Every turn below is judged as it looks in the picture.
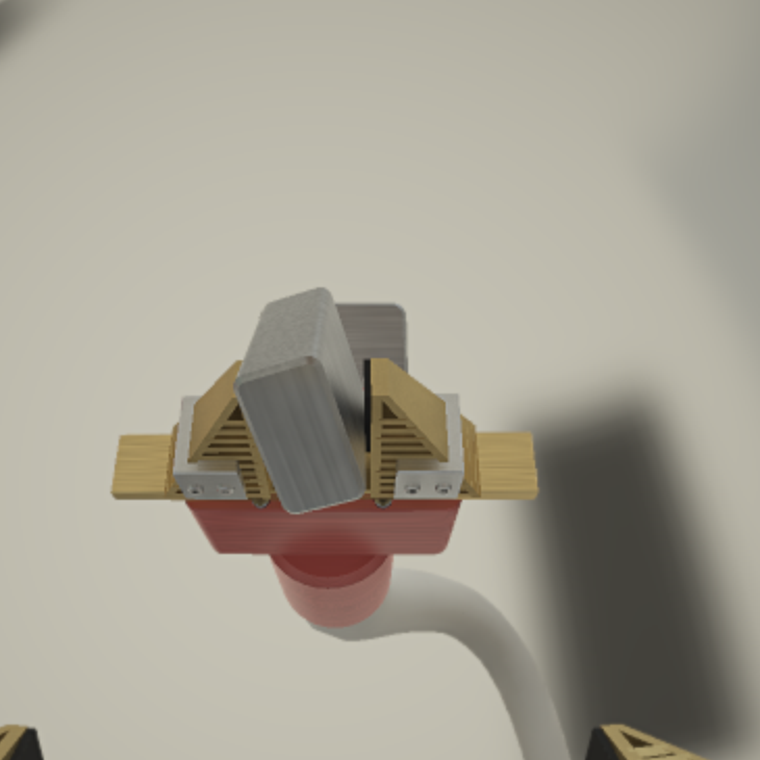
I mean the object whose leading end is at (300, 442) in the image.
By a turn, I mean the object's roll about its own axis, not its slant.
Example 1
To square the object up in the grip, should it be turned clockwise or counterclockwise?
Clockwise
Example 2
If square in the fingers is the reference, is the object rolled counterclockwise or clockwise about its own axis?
Counterclockwise
